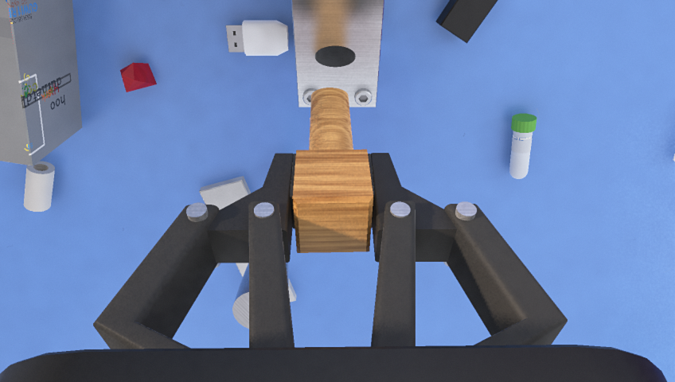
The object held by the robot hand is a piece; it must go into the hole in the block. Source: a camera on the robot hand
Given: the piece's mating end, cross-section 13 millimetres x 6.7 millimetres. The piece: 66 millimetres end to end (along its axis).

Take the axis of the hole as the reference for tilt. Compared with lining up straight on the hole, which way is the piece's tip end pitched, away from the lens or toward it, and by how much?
Away from the lens, 5°

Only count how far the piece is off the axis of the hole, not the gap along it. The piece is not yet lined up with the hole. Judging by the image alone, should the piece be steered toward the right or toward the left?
Toward the right

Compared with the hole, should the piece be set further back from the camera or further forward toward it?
Further forward

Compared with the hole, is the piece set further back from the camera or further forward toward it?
Further back

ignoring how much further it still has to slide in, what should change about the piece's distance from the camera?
make it closer
